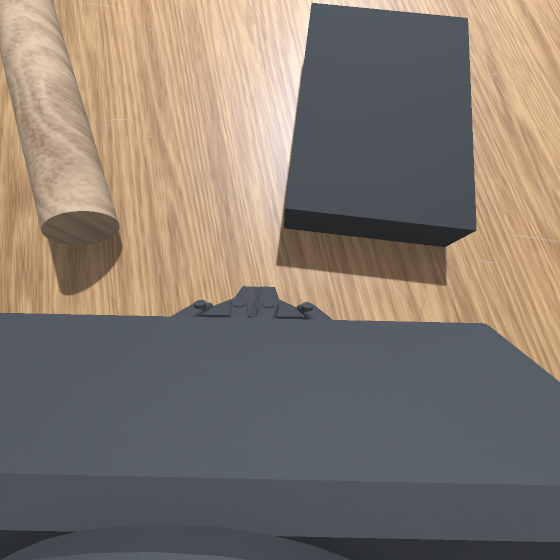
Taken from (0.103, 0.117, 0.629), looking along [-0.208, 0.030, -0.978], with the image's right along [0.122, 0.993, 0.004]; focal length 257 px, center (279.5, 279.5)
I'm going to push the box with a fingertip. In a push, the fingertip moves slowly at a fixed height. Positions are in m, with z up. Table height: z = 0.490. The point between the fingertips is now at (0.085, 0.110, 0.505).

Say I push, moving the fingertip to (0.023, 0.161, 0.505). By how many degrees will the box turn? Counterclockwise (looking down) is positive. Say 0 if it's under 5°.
0

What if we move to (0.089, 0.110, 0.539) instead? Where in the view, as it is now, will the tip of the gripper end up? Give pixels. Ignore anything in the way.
(252, 296)

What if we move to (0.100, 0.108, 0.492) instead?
(259, 330)

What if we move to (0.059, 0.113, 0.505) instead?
(259, 247)

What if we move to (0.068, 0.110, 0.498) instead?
(256, 269)
